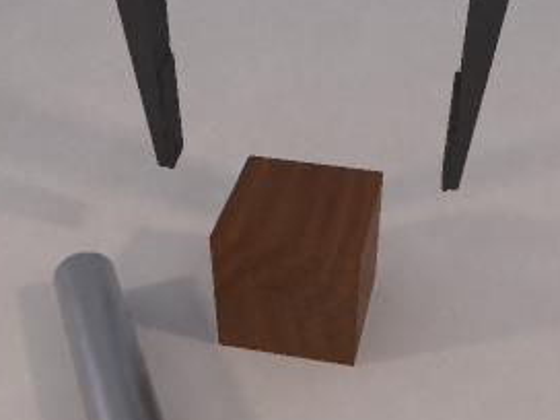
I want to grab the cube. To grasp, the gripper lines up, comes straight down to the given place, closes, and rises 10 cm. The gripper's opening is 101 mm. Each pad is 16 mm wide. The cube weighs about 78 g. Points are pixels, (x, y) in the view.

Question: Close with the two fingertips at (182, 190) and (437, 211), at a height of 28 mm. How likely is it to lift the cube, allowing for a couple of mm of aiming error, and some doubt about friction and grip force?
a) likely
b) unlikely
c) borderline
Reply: c
